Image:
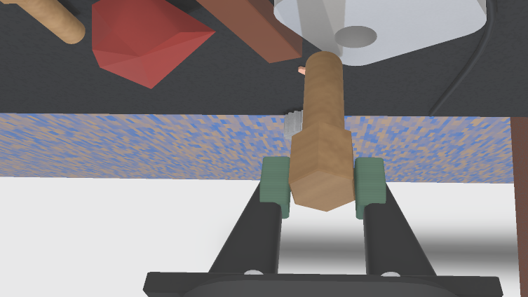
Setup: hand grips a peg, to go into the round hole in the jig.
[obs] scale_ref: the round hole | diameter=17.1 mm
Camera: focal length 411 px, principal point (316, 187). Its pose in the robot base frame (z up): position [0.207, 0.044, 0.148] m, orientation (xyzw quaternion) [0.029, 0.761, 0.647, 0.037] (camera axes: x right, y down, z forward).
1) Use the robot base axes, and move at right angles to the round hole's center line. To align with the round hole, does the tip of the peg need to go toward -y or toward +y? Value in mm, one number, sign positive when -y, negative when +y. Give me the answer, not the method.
17

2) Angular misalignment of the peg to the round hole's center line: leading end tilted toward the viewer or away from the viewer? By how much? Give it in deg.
Away, 28°

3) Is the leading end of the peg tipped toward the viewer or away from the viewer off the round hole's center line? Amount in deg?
Away, 28°

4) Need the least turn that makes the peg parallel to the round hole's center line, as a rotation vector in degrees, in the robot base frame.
[-28, 3, 0]

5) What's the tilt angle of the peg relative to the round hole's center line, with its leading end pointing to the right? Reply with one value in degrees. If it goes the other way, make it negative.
-1

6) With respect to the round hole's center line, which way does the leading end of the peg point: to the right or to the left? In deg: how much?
Left, 1°

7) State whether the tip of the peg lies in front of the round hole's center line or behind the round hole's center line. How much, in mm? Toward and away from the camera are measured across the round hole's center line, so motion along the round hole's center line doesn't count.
Behind, 18 mm

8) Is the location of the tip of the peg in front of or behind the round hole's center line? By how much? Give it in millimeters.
Behind, 18 mm

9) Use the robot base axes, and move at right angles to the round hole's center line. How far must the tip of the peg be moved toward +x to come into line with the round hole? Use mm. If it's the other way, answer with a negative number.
-14

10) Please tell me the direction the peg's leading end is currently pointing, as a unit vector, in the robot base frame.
[0.04, 0.47, -0.88]

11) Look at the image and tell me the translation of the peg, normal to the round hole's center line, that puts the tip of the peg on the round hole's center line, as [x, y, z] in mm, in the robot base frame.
[-13.8, -16.9, 0.0]
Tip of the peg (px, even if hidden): (324, 65)
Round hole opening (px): (355, 37)
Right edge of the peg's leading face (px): (339, 65)
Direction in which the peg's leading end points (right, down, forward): [0.02, -0.80, 0.60]
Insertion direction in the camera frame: [0.02, -0.99, 0.16]
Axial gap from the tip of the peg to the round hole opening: 3 mm
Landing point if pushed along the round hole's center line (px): (324, 58)
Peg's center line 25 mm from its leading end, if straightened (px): (323, 119)
